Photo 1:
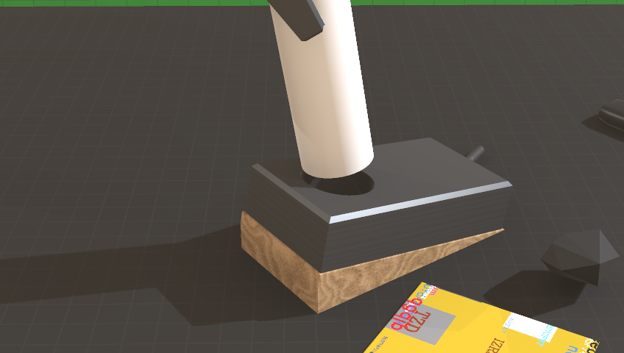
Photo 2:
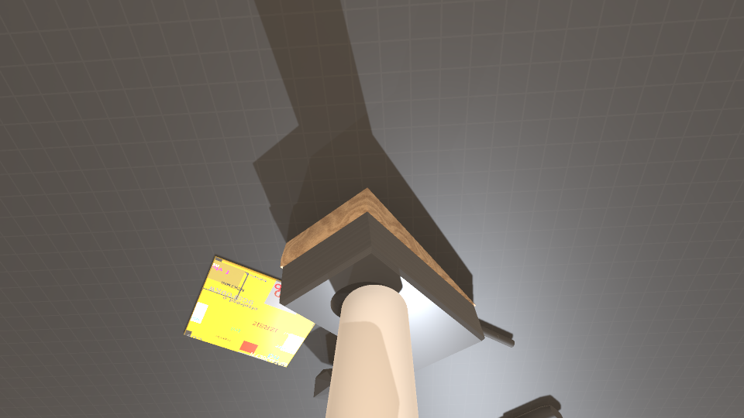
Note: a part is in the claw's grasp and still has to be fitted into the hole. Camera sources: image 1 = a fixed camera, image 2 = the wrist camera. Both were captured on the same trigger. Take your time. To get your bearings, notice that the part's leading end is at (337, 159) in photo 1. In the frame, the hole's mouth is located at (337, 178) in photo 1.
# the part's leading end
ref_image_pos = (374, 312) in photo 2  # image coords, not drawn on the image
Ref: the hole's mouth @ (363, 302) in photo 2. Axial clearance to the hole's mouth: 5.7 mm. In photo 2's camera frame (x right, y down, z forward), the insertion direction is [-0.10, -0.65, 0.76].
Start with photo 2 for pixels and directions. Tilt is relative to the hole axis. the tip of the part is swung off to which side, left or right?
right

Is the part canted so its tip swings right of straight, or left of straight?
Right

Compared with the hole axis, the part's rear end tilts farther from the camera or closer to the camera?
closer

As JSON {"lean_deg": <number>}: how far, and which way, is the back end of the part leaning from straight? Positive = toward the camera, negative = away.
{"lean_deg": 18}

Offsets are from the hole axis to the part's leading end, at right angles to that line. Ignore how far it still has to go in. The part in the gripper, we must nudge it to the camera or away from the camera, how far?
Away from the camera, 1 mm.
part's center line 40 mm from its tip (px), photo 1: (319, 56)
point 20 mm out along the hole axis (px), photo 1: (346, 126)
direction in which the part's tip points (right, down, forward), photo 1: [0.16, 0.86, 0.49]
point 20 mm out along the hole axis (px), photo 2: (367, 348)
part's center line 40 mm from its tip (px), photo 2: (372, 398)
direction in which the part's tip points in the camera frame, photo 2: [0.01, -0.39, 0.92]
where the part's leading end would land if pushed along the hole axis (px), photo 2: (373, 300)
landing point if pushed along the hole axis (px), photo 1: (335, 173)
